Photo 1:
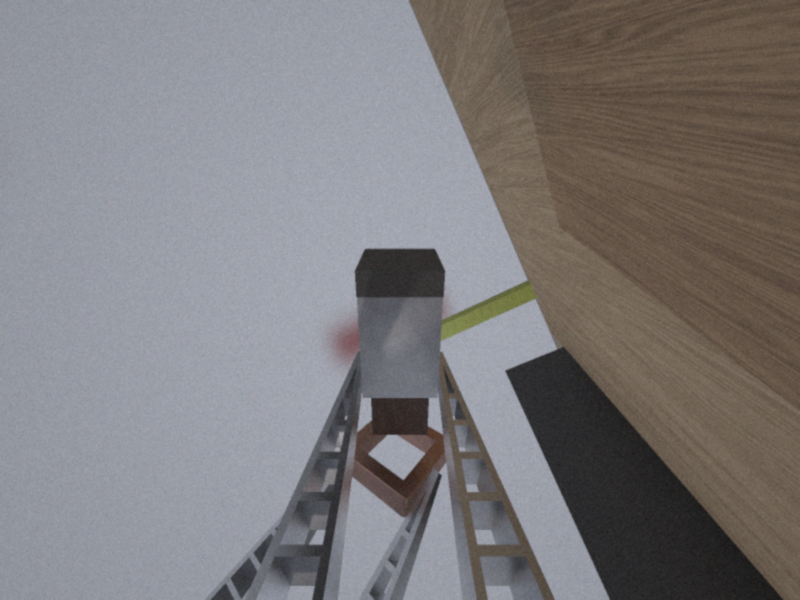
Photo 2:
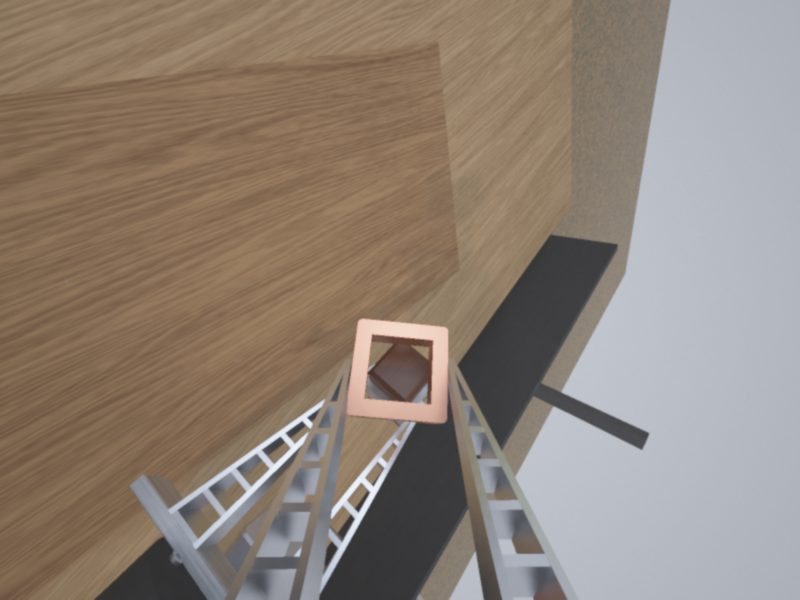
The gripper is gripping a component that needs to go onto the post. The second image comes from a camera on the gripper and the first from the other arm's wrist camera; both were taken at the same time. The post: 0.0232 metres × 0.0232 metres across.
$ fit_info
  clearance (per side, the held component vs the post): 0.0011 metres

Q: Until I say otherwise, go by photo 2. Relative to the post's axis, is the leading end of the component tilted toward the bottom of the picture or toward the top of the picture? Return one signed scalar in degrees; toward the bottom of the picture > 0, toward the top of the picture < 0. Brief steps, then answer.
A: Leading end at (398, 373)
10 mm back along its center line: (400, 368)
If it were straight, that would be at (398, 367)
The difference has a component of 0.9 px toward the bottom of the picture
At about 2.51 px/mm, that's 0.9 / 2.51 = 0.4 mm
Its back end leans asin(0.4 / 10) = 2° that way, so its leading end points toward the top of the picture
=> -2
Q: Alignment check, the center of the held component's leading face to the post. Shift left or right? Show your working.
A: Leading end at (398, 373), post at (402, 368)
Gap along the axis ≈ 10.3 mm
Pushed straight on, it lands at (397, 378)
Its miss has a component of 5.1 px left
Scale that way ≈ 2.19 px/mm
Offset = 5.1 / 2.19 = 2.3 mm
=> Right
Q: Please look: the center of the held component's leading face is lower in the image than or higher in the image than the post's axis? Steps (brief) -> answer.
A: Leading end at (398, 373), post at (402, 368)
Gap along the axis ≈ 10.3 mm
Pushed straight on, it lands at (397, 378)
Its miss has a component of 9.8 px toward the bottom of the picture
Scale that way ≈ 2.19 px/mm
Offset = 9.8 / 2.19 = 4.5 mm
=> Lower
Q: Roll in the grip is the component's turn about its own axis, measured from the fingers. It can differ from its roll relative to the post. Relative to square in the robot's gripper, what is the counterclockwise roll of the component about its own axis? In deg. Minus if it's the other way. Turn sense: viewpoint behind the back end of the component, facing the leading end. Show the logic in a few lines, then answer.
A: Across its leading end, its midline runs from (353, 369) to (441, 377)
Square in the fingers, that would run from (353, 373) to (441, 373)
So it's rolled about 5° clockwise
=> -5
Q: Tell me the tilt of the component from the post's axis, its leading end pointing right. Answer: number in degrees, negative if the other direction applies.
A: -3
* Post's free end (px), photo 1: (400, 418)
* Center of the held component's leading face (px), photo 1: (397, 443)
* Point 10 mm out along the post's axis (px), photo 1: (400, 435)
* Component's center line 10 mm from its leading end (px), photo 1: (396, 459)
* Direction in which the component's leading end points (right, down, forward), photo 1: [0.07, -0.92, -0.39]
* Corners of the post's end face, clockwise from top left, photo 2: (400, 340), (432, 367), (405, 399), (373, 370)
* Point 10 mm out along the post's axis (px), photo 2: (403, 363)
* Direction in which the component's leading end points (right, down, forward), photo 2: [-0.08, 0.41, 0.91]
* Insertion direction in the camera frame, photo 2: [-0.02, 0.44, 0.90]
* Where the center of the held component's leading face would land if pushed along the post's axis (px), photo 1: (397, 426)
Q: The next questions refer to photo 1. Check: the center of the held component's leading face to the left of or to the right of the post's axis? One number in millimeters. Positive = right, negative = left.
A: -1.2
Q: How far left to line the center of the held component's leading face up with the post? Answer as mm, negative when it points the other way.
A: -1.2
